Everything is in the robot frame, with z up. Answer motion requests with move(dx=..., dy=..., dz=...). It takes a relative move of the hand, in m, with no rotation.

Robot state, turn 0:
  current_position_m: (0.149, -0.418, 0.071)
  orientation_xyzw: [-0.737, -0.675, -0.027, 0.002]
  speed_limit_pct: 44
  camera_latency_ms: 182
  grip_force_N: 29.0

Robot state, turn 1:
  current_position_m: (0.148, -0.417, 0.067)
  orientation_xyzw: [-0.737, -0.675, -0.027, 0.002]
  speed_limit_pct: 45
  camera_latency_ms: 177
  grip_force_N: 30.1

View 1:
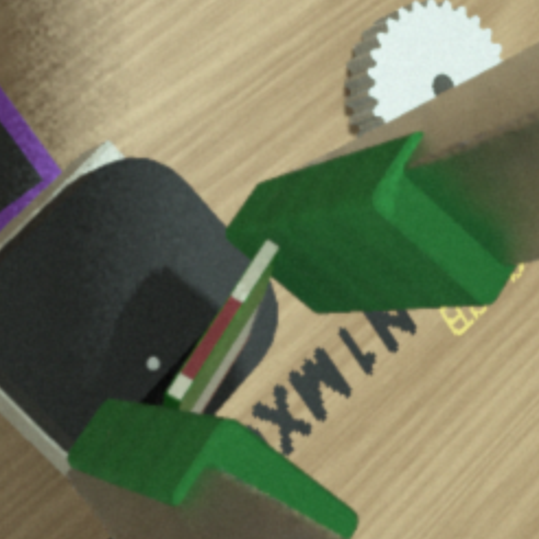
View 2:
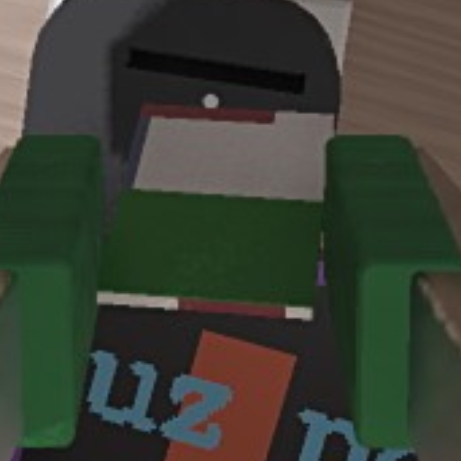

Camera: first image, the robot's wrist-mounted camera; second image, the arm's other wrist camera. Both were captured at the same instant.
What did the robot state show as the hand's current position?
(0.148, -0.417, 0.067)
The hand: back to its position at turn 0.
move(dx=0.001, dy=-0.001, dz=0.004)
